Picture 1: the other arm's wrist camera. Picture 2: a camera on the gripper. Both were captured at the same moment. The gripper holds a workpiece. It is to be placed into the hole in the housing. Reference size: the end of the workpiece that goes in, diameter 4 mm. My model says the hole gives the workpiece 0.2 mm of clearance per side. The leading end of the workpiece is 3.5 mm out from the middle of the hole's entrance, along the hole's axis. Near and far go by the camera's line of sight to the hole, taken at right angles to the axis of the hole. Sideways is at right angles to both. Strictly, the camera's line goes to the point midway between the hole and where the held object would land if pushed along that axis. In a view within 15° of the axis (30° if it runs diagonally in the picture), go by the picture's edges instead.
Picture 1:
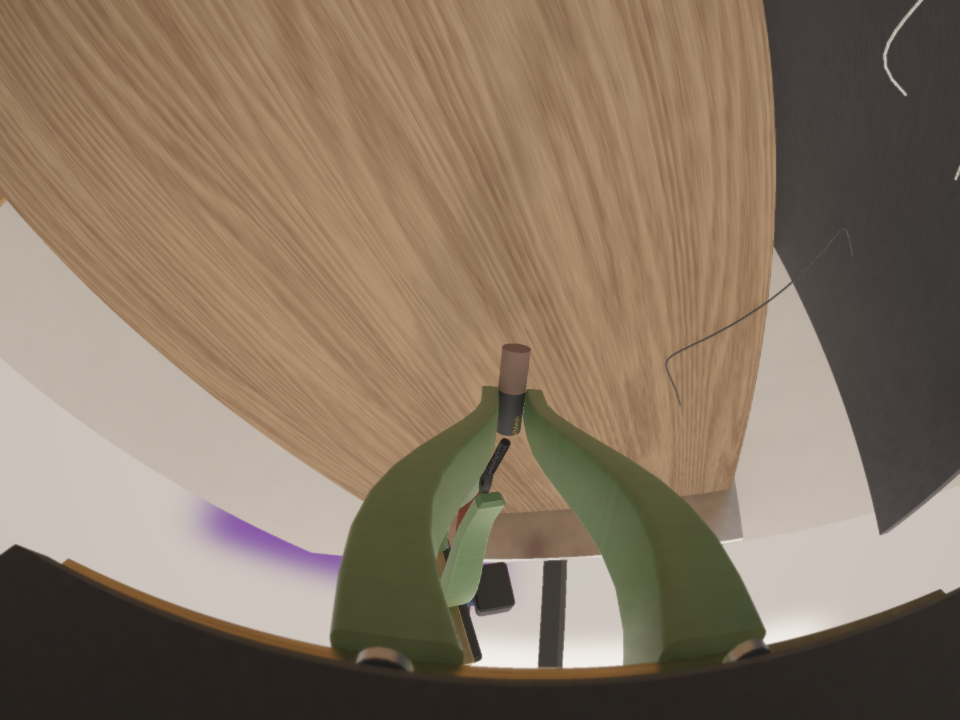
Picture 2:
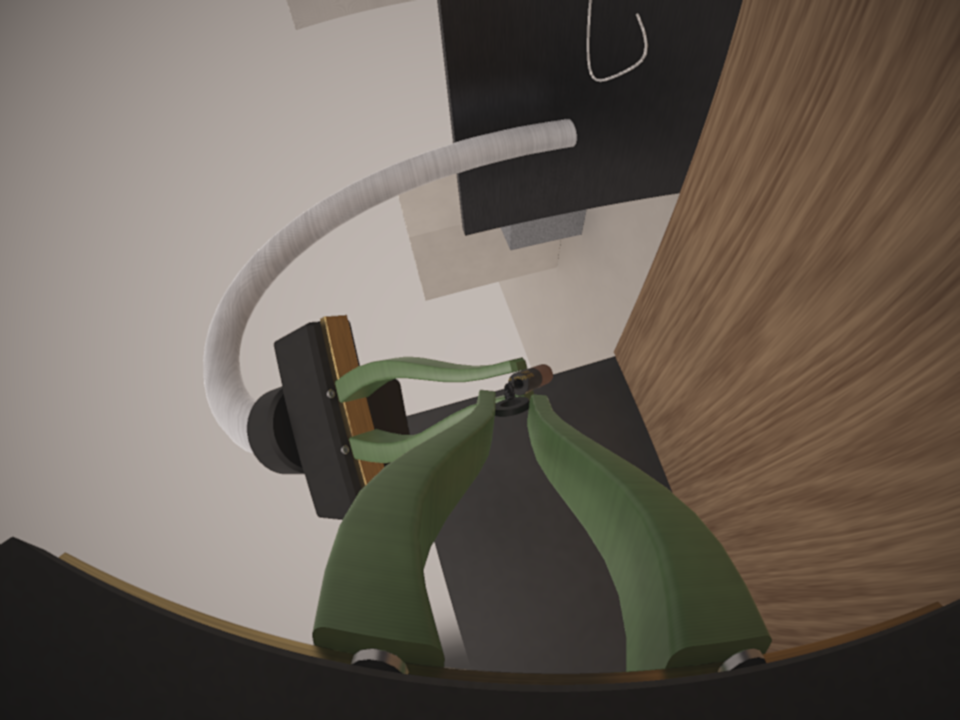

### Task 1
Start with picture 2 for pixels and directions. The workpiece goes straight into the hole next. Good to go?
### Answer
Not yet. Tilt the workpiece's rear end 15° toward the top of the picture and 22° away from the viewer, pivoting on its tip. Shift the workpiece 2.7 mm toward the viewer. Then slide it straight in.
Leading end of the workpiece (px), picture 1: [505, 442]
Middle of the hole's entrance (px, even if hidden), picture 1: [507, 429]
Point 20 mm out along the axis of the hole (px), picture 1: [501, 475]
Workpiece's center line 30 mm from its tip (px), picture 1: [483, 482]
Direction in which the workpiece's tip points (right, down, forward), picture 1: [0.26, -0.69, -0.68]
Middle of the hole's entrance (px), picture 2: [518, 384]
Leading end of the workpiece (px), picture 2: [508, 387]
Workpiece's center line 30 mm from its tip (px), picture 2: [511, 410]
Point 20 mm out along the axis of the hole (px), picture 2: [497, 392]
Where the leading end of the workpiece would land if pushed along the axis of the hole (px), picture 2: [512, 385]
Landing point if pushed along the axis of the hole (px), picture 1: [506, 433]
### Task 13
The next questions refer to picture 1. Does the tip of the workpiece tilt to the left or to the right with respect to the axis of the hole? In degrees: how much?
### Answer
Right, 13°
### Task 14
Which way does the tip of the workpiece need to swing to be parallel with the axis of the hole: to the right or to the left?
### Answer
Left
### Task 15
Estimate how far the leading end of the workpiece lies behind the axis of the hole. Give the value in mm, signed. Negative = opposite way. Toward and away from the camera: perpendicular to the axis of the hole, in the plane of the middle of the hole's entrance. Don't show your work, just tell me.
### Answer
-2.7
